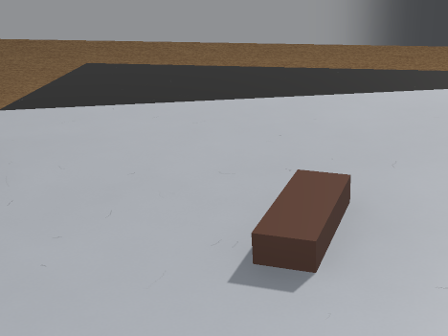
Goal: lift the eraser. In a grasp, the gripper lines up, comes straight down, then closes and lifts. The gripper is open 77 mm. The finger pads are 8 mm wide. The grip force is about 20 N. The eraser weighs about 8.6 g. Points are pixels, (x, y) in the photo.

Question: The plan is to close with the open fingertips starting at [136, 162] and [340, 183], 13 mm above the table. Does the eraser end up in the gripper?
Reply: No
